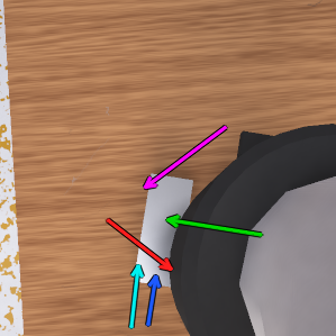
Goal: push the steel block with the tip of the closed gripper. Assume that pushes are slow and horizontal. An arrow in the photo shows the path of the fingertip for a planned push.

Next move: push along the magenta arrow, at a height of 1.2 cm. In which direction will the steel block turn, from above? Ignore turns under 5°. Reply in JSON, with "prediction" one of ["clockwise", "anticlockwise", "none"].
{"prediction": "anticlockwise"}

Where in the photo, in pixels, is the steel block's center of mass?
[162, 231]

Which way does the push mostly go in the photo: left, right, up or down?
left

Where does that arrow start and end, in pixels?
From [225, 127] to [145, 187]
